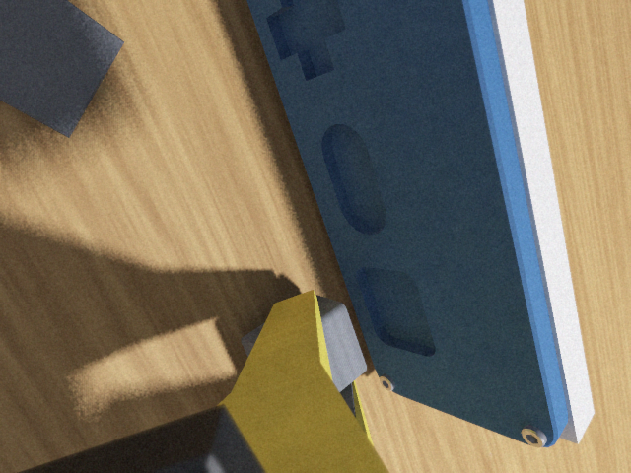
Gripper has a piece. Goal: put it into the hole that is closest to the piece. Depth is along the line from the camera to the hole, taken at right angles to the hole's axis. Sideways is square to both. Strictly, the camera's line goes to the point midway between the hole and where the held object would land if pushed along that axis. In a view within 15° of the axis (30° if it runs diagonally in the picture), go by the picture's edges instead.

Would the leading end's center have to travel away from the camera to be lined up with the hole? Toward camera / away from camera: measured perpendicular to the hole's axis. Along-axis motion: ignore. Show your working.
Leading end at [338, 330], hole at [394, 311]
Gap along the axis ≈ 13.6 mm
Pushed straight in, it lands at [368, 305]
Its miss has a component of 16.3 px away from the camera
Scale that way ≈ 1.97 px/mm
Offset = 16.3 / 1.97 = 8.3 mm
=> no
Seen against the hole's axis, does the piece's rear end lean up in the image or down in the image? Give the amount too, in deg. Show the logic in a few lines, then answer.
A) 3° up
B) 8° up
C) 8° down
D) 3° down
Leading end at [338, 330]
10 mm back along its center line: [311, 349]
If it were straight, that would be at [313, 350]
The difference has a component of 2.1 px up in the image
At about 3.68 px/mm, that's 2.1 / 3.68 = 0.6 mm
Its rear end leans asin(0.6 / 10) = 3° that way, so its leading end points down in the image
=> A
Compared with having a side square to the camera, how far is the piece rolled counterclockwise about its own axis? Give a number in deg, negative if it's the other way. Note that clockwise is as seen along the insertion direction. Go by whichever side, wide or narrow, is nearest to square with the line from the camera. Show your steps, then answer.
Across its leading end, its midline runs from [326, 297] to [349, 361]
Square to the camera, that would run from [316, 299] to [361, 362]
So it's rolled about 33° clockwise
=> -33
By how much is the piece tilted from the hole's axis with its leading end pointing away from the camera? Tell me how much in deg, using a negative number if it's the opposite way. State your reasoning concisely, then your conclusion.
If it were straight, the piece would be seen about 60° from end-on
It's seen about 65° from end-on
Its rear end leans 65 - 60 = 5° away from the camera, so its leading end points towards the camera
=> -5
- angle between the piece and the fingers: 52°
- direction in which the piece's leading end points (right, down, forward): [0.76, -0.43, 0.49]
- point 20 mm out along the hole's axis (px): [348, 351]
